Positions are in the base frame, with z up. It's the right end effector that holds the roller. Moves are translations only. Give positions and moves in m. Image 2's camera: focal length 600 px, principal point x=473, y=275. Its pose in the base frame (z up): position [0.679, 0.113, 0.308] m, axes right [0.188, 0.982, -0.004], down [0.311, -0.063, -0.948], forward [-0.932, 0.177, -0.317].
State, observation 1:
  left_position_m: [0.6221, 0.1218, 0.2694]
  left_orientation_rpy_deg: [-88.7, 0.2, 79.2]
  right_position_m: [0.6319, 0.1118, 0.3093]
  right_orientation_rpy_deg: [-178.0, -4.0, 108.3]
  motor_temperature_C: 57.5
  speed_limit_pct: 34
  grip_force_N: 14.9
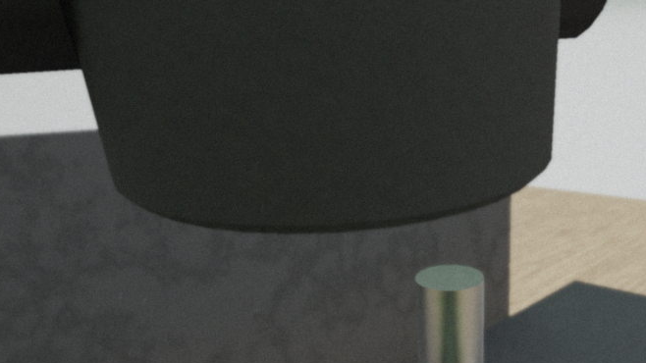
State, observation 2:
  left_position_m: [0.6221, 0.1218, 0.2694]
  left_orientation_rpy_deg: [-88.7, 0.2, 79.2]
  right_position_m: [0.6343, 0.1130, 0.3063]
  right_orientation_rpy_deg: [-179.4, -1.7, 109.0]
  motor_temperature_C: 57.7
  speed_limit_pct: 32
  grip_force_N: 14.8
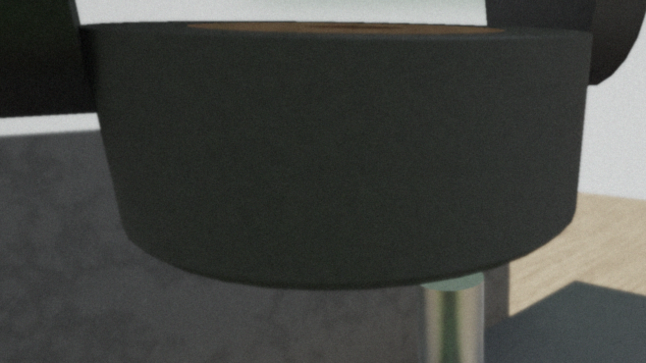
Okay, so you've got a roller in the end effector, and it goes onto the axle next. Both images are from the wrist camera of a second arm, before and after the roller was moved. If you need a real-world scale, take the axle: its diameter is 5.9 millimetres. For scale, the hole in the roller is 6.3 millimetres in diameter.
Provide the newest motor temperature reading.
57.7 C
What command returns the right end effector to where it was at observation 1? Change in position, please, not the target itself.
[-0.0024, -0.0012, 0.0030]
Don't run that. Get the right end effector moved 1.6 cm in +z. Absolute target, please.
[0.6343, 0.1130, 0.3223]
